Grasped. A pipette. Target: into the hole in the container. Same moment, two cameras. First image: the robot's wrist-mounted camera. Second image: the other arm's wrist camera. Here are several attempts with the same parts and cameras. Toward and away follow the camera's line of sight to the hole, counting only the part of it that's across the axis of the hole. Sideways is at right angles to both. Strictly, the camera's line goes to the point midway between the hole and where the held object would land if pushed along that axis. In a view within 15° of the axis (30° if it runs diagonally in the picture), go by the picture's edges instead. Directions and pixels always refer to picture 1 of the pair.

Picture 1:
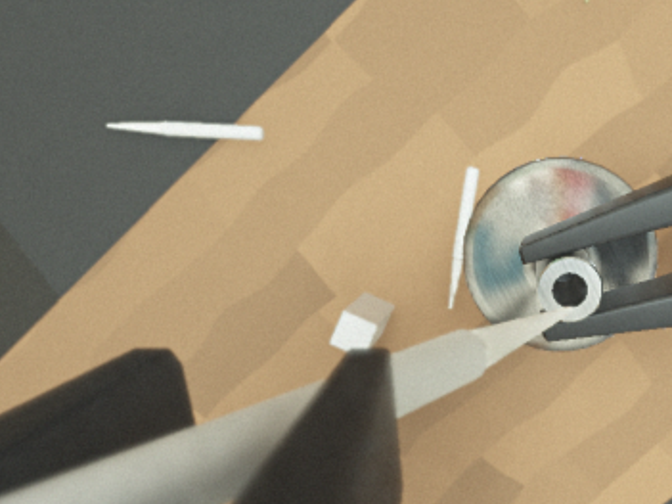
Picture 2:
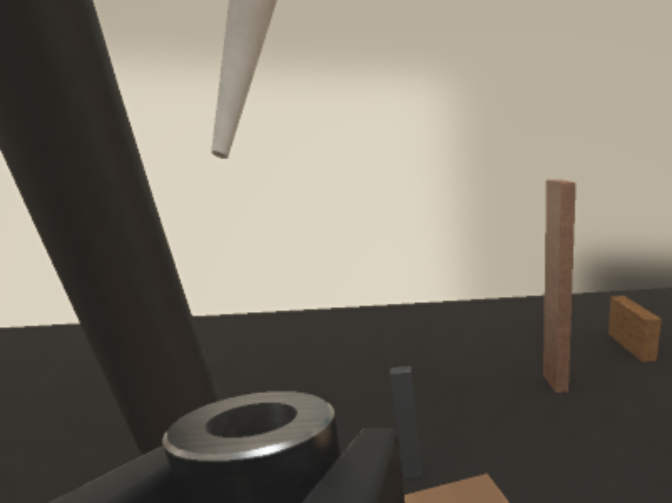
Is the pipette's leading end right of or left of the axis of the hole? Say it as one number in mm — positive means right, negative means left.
-1

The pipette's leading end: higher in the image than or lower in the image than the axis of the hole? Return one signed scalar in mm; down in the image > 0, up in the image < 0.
-1

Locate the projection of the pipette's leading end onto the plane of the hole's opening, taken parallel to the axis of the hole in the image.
(563,285)

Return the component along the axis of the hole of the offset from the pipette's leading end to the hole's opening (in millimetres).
23

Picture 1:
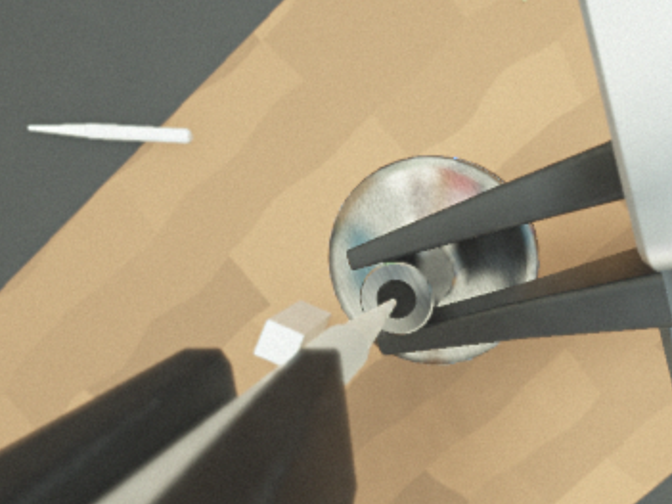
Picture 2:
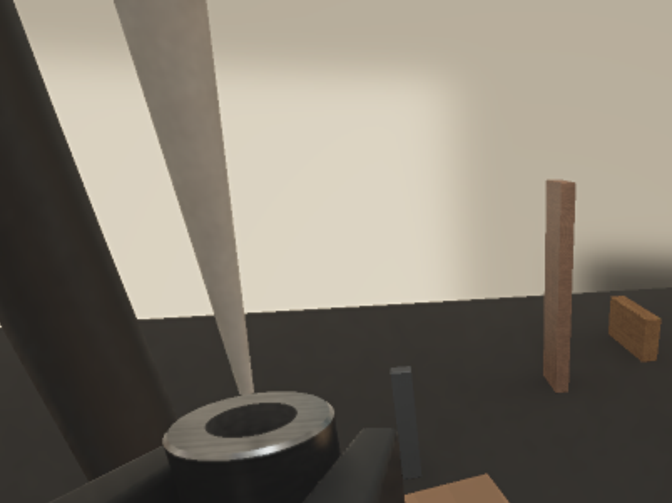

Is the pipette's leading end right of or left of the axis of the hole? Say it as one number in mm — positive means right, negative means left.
0

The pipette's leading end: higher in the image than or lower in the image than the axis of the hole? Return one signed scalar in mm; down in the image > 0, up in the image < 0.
0

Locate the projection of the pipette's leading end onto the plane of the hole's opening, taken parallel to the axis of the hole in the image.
(396,299)

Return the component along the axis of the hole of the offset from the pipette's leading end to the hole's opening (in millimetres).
3

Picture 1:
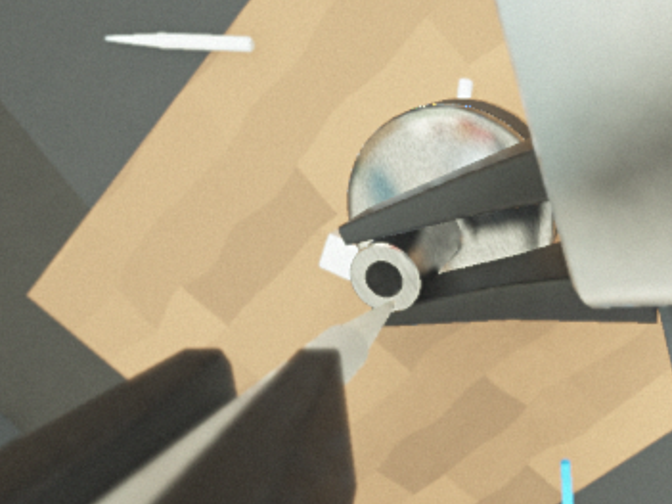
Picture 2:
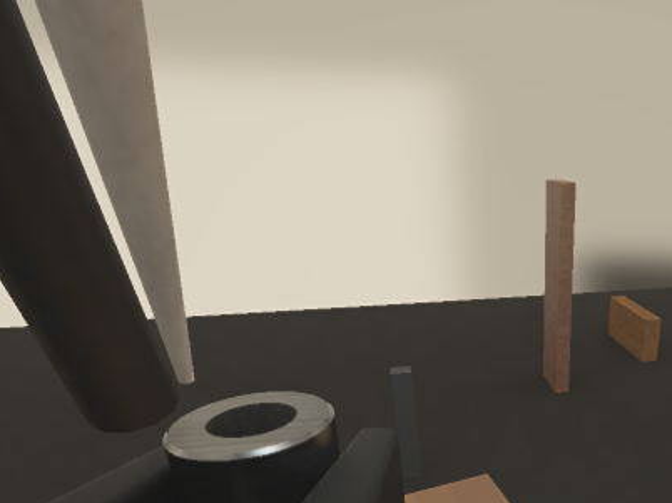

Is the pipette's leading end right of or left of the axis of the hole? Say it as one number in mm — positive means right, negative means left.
4

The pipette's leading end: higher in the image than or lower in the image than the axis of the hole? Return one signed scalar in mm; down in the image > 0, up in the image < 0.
3

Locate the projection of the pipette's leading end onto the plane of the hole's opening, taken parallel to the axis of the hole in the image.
(402,292)

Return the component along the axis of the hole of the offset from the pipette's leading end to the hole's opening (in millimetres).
5

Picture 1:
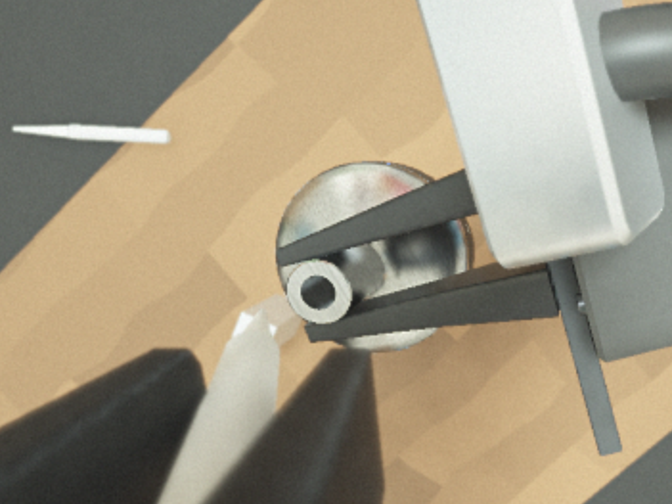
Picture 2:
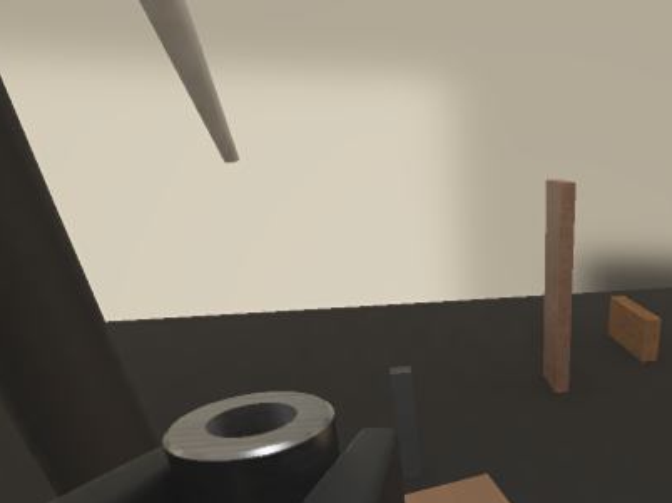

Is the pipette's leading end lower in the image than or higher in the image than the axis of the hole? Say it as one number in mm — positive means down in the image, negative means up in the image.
-2

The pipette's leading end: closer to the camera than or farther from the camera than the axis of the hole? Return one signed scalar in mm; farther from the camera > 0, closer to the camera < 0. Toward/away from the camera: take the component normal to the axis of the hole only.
2

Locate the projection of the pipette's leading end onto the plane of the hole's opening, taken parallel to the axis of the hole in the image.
(305,288)

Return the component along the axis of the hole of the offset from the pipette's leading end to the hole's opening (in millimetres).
23
